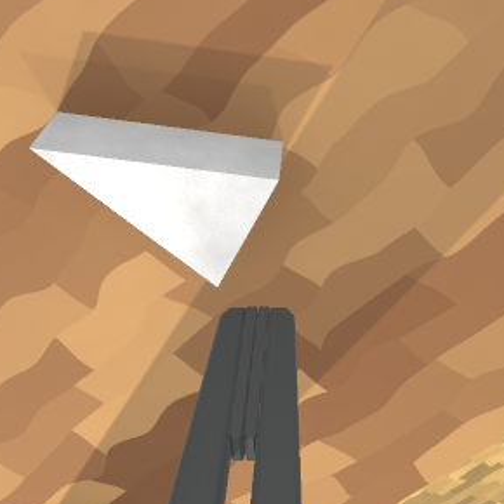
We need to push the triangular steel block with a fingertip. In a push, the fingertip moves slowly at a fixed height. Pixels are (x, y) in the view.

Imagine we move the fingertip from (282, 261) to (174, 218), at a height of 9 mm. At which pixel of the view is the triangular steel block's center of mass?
(184, 187)

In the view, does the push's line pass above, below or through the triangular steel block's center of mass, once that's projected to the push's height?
Below it

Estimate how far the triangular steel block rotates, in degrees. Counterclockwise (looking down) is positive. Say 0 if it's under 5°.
-34
